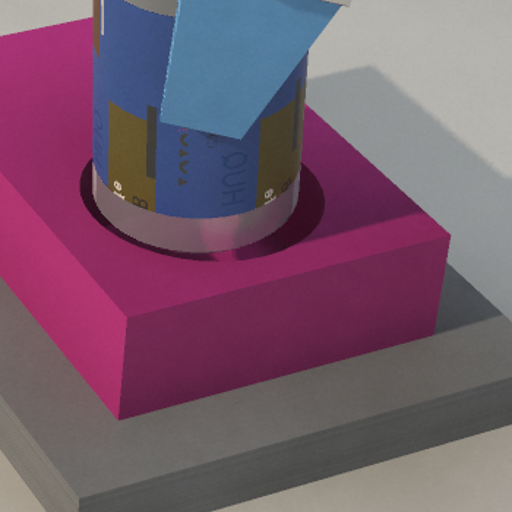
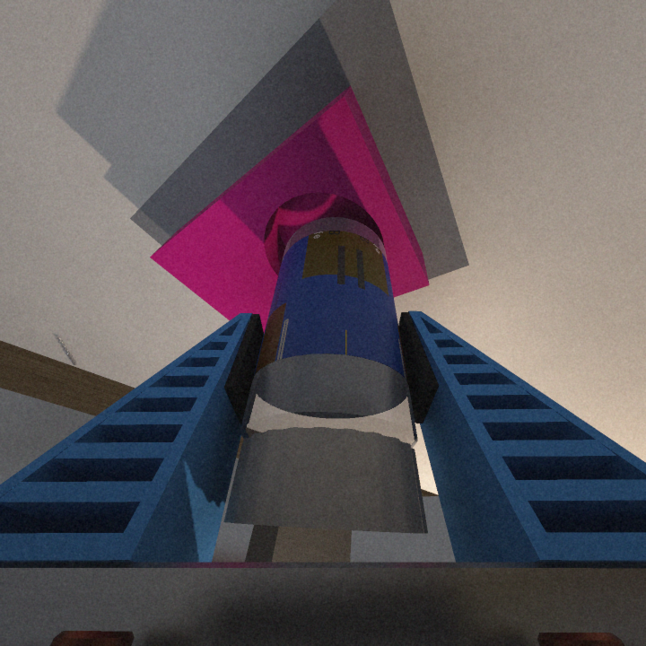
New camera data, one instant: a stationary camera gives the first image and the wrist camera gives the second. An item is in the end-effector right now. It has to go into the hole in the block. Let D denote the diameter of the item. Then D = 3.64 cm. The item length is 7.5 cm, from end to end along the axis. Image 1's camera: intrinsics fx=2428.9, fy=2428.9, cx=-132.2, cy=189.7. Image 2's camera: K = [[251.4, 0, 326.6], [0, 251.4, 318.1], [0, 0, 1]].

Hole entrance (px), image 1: [201, 191]
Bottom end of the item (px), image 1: [194, 196]
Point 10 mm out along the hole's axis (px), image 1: [206, 144]
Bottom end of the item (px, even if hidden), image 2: [334, 261]
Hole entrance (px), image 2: [323, 255]
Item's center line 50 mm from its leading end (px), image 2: [329, 393]
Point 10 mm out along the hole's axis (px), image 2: [318, 271]
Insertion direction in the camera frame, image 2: [0.13, -0.74, 0.67]
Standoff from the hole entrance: 1.8 mm
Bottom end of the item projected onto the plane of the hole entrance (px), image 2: [335, 258]
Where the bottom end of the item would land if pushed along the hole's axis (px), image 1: [193, 204]

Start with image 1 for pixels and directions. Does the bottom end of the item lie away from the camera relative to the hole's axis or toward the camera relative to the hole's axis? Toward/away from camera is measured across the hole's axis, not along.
Toward

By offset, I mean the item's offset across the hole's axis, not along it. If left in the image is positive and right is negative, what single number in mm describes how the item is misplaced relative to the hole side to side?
+1.1 mm

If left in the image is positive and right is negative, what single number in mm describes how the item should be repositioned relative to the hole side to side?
-1.1 mm

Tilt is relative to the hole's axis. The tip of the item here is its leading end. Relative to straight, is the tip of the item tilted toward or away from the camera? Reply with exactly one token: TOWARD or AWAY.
AWAY

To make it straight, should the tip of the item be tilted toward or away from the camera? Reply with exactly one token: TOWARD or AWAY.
TOWARD

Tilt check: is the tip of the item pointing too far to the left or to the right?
right

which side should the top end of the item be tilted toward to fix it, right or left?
right
